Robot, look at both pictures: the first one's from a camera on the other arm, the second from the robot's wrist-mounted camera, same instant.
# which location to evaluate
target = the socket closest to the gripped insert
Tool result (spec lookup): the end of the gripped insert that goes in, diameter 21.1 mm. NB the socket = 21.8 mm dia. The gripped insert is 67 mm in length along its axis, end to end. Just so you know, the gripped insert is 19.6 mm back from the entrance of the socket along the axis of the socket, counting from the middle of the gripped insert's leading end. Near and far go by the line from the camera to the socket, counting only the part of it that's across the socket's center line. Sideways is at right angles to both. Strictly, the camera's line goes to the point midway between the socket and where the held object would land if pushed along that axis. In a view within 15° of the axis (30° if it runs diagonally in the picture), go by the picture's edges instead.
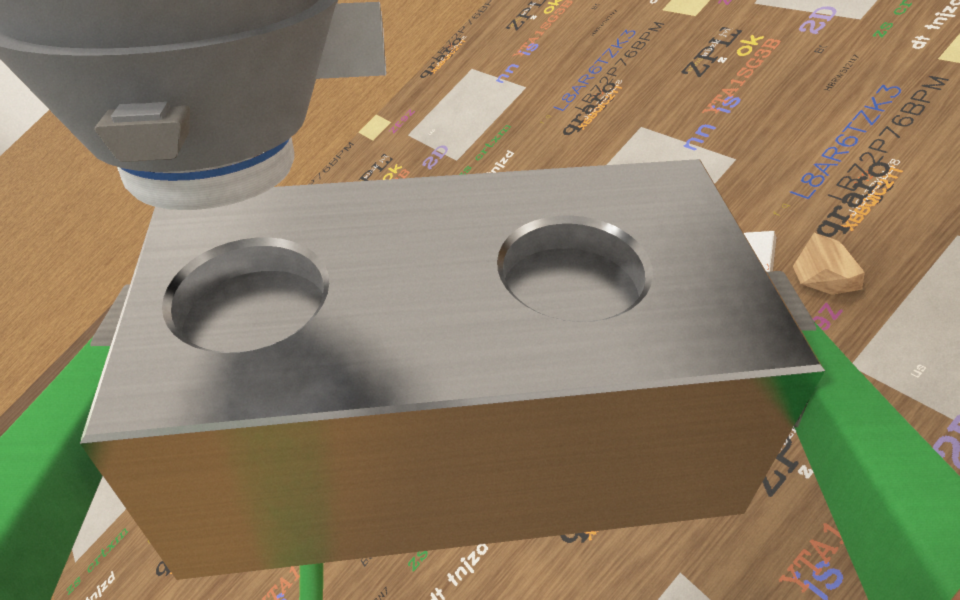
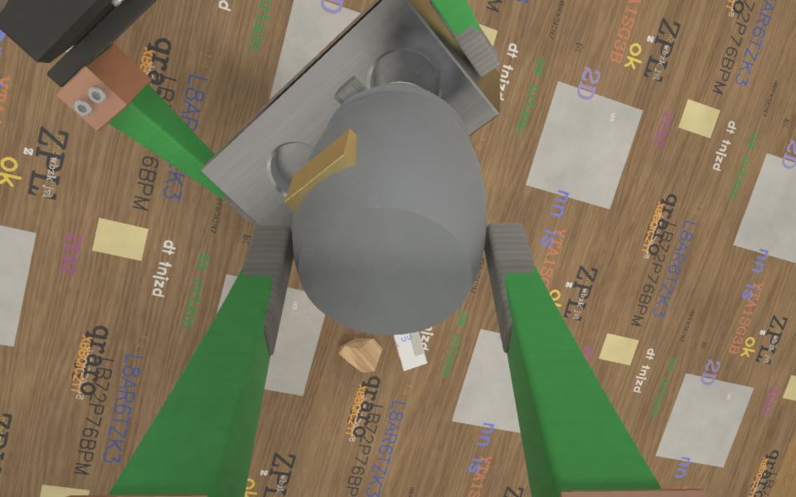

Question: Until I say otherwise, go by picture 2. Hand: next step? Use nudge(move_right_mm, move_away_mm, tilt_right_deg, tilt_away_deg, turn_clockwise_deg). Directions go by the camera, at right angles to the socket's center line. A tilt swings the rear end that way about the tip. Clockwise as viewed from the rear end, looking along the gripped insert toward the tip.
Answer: nudge(-2.2, -0.8, -8, -4, 0)

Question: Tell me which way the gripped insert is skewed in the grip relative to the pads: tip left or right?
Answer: right
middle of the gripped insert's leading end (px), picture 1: (212, 170)
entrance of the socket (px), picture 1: (247, 290)
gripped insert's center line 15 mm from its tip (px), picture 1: (182, 54)
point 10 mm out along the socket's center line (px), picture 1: (230, 238)
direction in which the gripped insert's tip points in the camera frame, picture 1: [0.01, 0.80, 0.60]
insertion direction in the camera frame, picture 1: [-0.01, 0.71, 0.71]
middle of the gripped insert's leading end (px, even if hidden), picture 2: (400, 114)
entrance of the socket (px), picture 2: (404, 86)
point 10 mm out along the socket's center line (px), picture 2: (399, 97)
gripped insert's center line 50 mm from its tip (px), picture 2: (390, 223)
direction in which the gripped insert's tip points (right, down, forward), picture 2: [0.05, -0.64, 0.77]
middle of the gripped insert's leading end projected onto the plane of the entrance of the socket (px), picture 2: (409, 91)
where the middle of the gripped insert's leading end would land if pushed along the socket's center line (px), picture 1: (246, 279)

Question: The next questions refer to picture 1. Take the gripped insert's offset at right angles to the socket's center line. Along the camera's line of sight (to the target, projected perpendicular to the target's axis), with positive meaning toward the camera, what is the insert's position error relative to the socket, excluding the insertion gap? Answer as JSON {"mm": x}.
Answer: {"mm": -2}

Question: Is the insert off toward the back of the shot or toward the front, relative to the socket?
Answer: Toward the back
